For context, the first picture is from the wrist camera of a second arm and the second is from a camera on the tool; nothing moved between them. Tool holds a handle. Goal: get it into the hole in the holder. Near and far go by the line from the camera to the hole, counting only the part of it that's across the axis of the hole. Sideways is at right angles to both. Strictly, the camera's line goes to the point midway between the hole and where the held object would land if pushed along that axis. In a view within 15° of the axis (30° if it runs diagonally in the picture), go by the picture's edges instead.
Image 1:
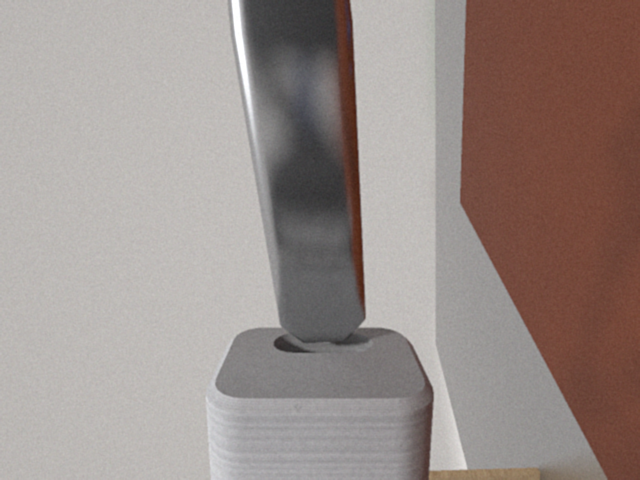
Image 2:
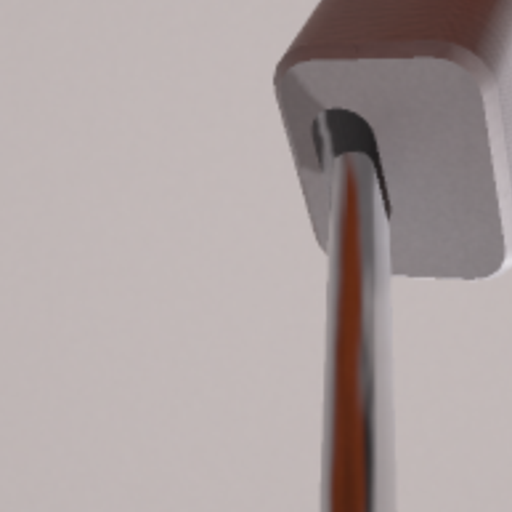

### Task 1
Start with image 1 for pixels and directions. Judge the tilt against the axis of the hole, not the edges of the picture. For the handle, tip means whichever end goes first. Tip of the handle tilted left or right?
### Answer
Right
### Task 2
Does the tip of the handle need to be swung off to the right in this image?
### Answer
No.
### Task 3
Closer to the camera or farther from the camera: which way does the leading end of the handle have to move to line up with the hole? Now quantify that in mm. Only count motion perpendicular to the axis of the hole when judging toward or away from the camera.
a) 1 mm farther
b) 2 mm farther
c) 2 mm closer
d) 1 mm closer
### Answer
b
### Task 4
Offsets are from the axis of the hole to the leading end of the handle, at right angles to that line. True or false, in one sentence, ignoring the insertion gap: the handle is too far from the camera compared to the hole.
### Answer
False, it is not too far from the camera.
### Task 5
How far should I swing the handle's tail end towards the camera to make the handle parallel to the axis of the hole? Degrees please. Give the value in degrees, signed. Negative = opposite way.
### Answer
-17
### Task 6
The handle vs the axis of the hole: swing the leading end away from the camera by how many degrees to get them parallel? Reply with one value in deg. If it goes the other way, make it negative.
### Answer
-17
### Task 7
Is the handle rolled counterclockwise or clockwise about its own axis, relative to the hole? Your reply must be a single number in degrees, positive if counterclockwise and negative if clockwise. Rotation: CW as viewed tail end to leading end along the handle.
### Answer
-1
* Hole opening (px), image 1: (323, 342)
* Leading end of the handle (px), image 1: (324, 336)
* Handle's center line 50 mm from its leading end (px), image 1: (289, 12)
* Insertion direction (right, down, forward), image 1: [0.00, 0.98, 0.21]
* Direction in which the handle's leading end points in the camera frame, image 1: [0.09, 0.88, 0.47]
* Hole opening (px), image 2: (351, 171)
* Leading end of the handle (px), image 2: (361, 180)
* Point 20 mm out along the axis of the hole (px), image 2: (295, 279)
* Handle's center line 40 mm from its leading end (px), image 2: (360, 455)
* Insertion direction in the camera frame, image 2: [0.29, -0.64, 0.71]
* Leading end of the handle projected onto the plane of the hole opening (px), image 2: (366, 170)
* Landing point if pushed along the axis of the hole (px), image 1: (324, 347)
